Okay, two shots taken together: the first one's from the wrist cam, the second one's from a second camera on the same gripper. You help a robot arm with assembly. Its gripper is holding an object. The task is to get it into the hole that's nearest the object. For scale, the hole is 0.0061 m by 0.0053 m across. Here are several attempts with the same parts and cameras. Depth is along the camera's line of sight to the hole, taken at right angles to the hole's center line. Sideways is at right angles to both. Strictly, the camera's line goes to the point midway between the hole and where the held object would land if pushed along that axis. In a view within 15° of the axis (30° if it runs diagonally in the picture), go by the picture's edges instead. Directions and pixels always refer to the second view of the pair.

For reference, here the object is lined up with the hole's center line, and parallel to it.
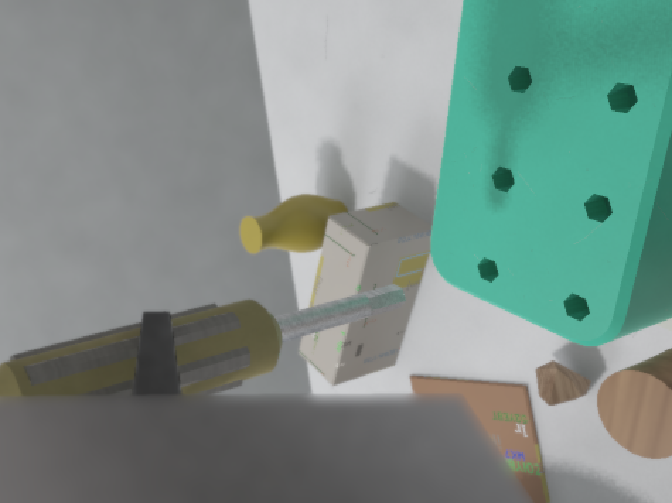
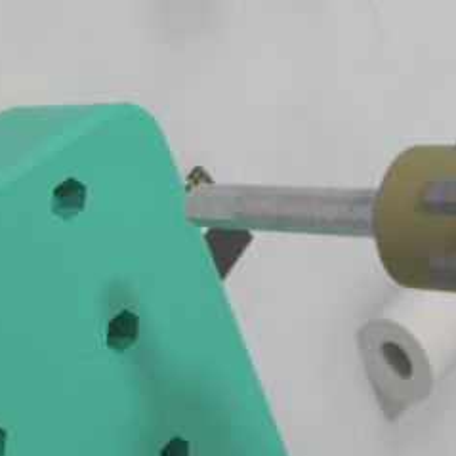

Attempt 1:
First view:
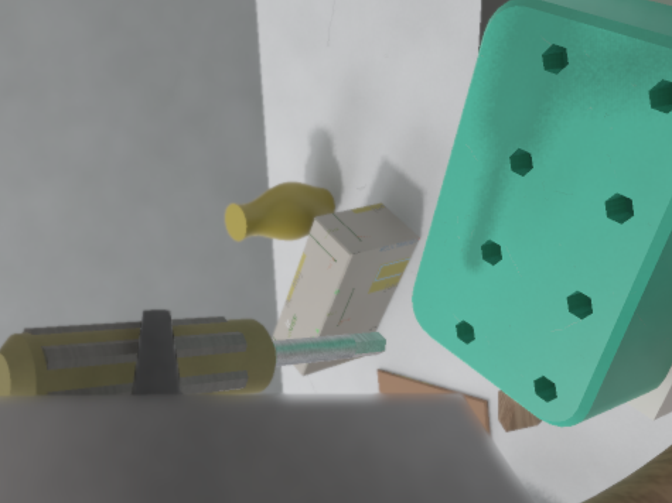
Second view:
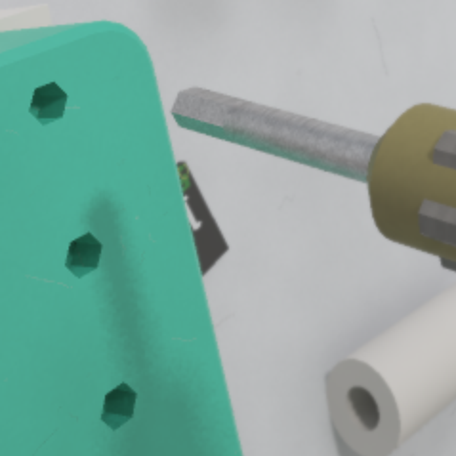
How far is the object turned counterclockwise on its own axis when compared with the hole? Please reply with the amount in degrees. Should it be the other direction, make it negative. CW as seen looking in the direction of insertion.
-6.1
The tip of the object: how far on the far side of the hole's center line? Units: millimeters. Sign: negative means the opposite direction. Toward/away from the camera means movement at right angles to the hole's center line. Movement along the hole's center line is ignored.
3.5

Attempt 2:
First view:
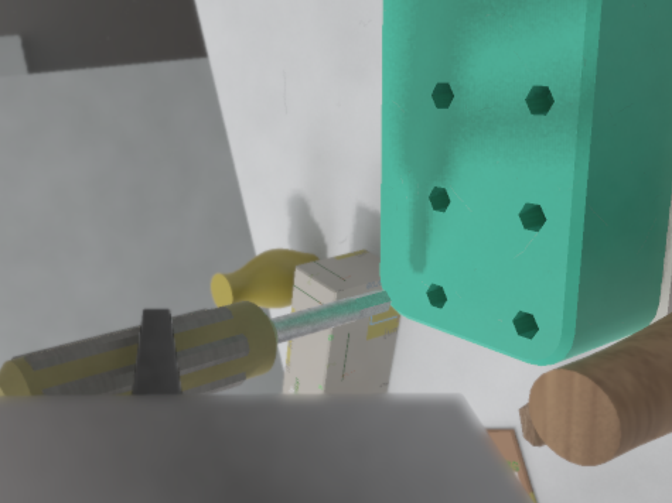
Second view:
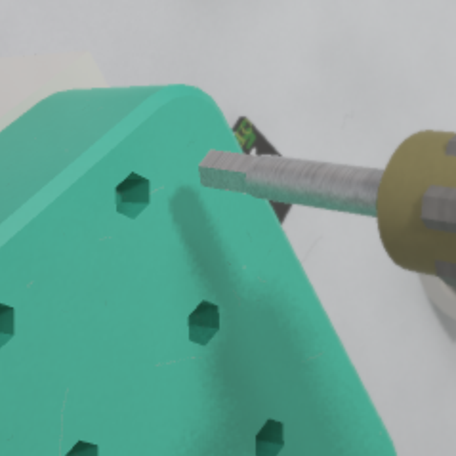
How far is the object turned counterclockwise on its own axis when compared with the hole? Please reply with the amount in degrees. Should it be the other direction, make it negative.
11.7
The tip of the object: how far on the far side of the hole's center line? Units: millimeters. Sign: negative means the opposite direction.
4.0

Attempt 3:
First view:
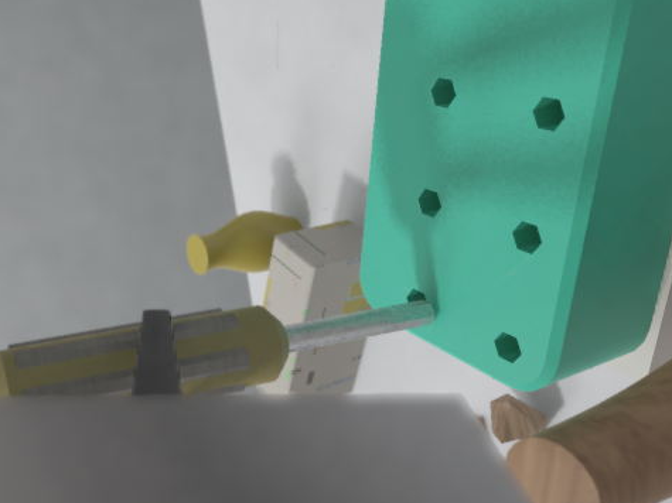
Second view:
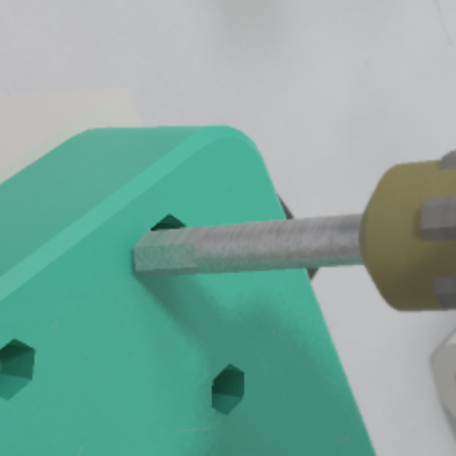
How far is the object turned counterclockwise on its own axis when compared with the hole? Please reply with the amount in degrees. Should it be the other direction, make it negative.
8.1
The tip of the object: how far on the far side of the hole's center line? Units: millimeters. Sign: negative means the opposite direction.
-3.1

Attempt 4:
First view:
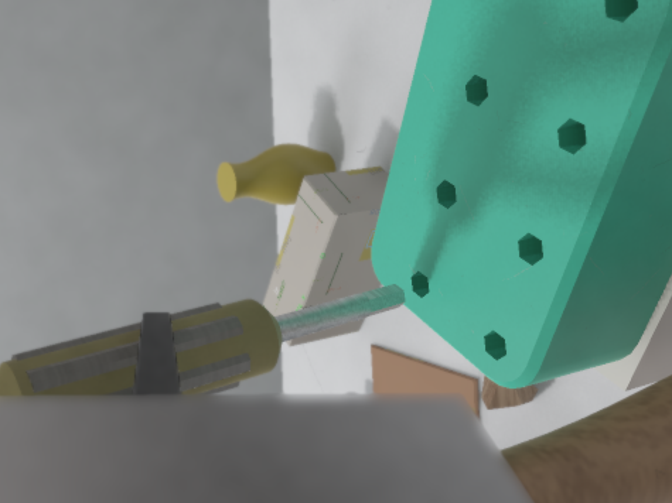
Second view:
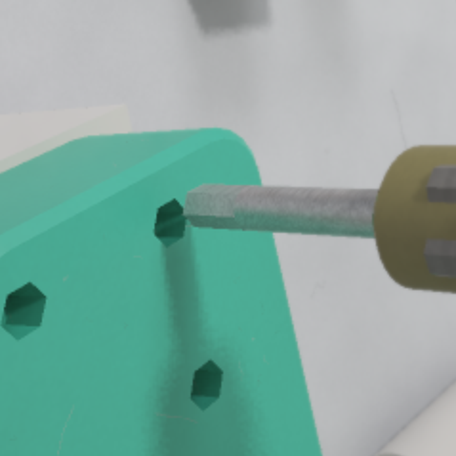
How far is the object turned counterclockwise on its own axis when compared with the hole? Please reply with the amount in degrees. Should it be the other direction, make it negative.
-0.3
